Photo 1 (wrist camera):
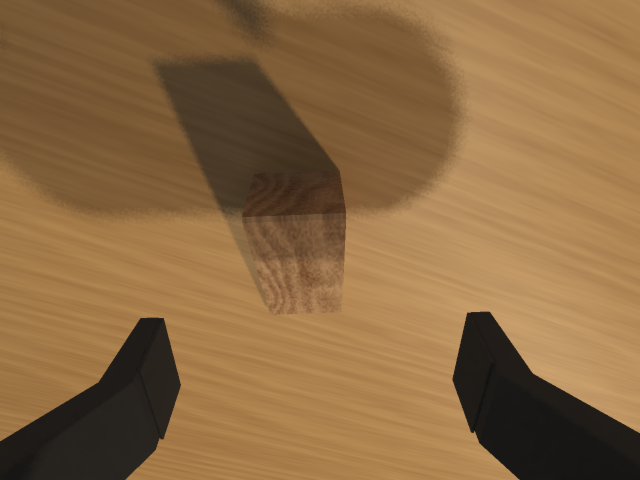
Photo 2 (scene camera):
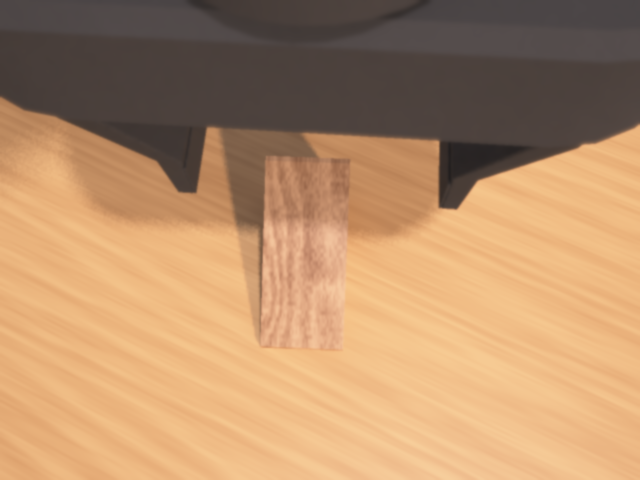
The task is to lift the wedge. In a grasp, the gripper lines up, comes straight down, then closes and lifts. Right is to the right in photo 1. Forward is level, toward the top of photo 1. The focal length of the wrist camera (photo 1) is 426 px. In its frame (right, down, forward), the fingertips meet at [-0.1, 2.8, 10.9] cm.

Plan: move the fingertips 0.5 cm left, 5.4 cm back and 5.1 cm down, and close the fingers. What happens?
The fingers miss it, and close on air.
